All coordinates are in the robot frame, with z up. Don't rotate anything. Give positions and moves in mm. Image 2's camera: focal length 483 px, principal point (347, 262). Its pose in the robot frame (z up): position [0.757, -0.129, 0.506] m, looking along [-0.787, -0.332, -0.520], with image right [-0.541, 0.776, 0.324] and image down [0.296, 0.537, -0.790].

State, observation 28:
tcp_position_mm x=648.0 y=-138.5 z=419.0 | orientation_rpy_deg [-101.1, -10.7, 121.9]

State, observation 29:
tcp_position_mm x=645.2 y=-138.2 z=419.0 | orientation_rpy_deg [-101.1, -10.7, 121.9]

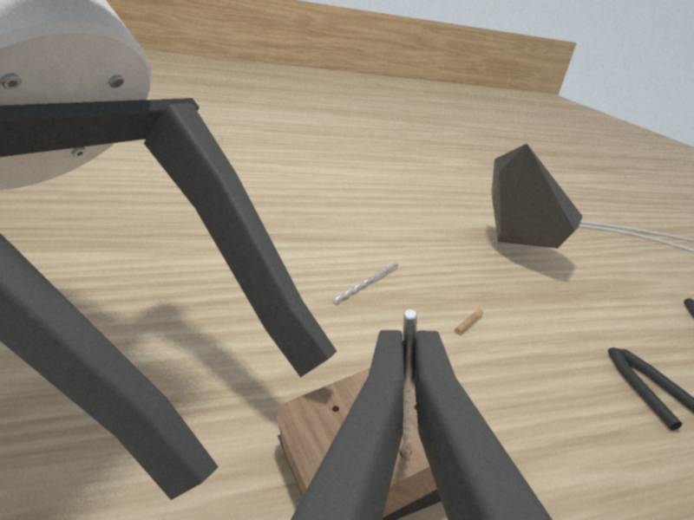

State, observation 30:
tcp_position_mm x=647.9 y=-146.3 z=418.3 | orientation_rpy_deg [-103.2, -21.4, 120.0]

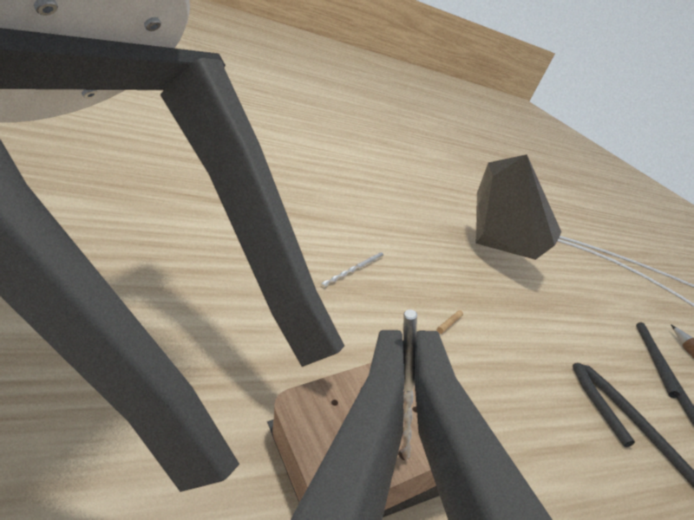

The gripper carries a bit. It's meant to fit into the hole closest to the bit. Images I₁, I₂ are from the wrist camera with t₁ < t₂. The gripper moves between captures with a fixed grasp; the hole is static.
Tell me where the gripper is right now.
x=647.9 y=-146.3 z=418.3
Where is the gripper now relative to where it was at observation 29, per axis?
x=2.7 y=-8.1 z=-0.7
